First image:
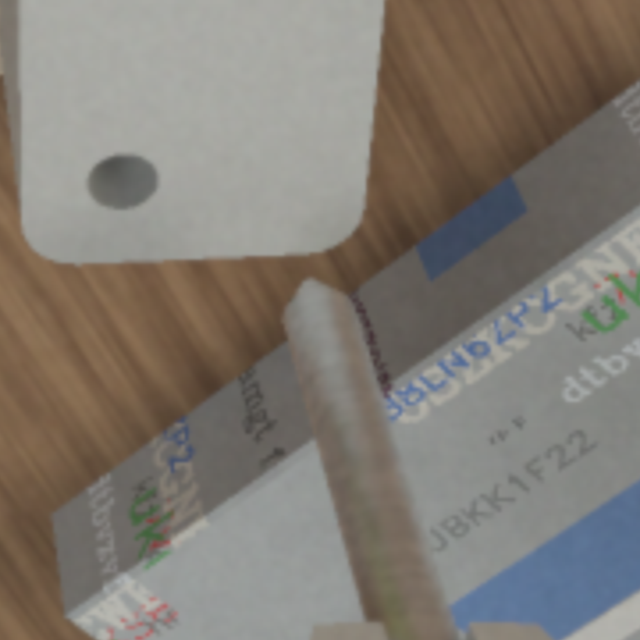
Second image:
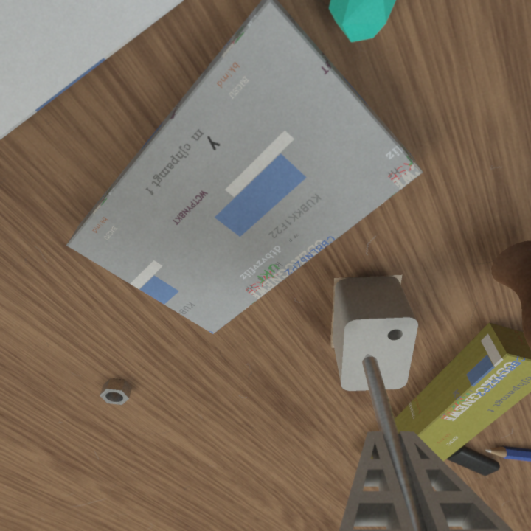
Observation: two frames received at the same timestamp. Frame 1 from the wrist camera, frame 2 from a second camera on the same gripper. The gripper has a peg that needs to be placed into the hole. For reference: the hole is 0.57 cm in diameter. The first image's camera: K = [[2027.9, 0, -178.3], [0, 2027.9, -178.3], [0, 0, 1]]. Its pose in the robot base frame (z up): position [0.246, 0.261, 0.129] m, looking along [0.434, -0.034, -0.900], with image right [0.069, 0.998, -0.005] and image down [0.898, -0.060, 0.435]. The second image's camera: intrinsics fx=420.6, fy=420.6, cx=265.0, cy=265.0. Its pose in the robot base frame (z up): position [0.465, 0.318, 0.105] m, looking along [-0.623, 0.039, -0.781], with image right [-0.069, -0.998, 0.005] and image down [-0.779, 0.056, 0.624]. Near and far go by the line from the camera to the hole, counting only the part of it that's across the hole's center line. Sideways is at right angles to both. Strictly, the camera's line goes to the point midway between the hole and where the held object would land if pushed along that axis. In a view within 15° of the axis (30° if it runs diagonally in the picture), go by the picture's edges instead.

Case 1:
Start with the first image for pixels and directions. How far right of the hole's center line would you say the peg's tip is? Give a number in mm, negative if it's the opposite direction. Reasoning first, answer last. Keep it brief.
Leading end at (310, 285), hole at (122, 181)
Gap along the axis ≈ 11.0 mm
Pushed straight in, it lands at (281, 187)
Its miss has a component of 152.7 px right
Scale that way ≈ 12.79 px/mm
Offset = 152.7 / 12.79 = 11.9 mm
So: 11.9
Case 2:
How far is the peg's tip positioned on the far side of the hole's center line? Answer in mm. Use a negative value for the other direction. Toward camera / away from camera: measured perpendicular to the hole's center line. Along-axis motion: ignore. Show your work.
The first image: leading end at (310, 285), hole at (122, 181)
The second image: leading end at (367, 355), hole at (395, 334)
Let g be the gap along the axis, d the offset away from the first image's camera, and s the offset to the right in the first image
s ≈ 11.9 mm
In the first image it looks 9.7 mm out along the axis: 0.66 g + 0.75 d - 0.04 s = 9.7
In the second image it looks 4.0 mm out along the axis: 0.72 g - 0.69 d - 0.1 s = 4.0
Solving: g = 11.0 mm, d = 3.9 mm
So: 3.9
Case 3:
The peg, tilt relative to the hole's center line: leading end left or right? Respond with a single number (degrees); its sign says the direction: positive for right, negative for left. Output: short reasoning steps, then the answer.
Leading end at (310, 285)
30 mm back along its center line: (411, 627)
If it were straight, that would be at (411, 627)
The difference has a component of 0.0 px right
At about 16.52 px/mm, that's 0.0 / 16.52 = 0.0 mm
Its tail end leans asin(0.0 / 30) = 0° that way
So: 0
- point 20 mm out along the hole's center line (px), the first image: (159, 369)
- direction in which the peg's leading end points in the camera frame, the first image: [0.00, -0.51, 0.86]
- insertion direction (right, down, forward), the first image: [0.00, -0.51, 0.86]
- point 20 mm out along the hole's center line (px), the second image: (410, 376)
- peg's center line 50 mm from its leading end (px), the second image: (407, 498)
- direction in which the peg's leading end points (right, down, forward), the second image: [0.00, -0.56, 0.83]
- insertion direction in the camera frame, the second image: [0.00, -0.56, 0.83]
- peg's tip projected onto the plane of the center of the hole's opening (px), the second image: (361, 333)
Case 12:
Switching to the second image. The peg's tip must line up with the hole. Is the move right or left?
right
